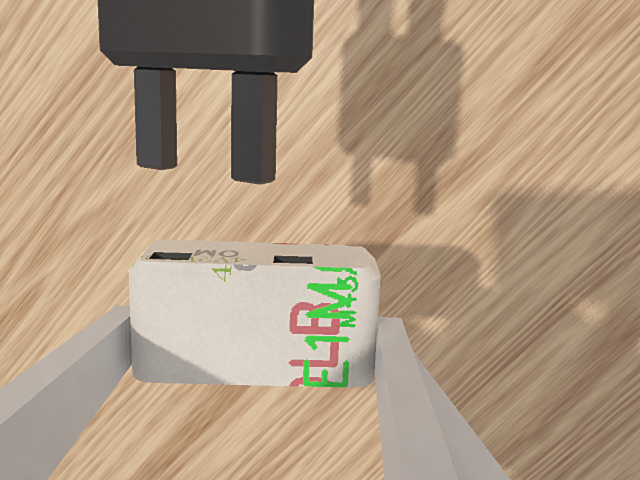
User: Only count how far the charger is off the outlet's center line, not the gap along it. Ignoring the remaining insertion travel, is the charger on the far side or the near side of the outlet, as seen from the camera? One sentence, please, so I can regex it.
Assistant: It is on the far side.
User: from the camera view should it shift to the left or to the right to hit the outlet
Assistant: to the right
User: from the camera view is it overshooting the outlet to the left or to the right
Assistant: to the left
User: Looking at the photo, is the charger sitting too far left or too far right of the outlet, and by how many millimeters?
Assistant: Too far left, 5 mm
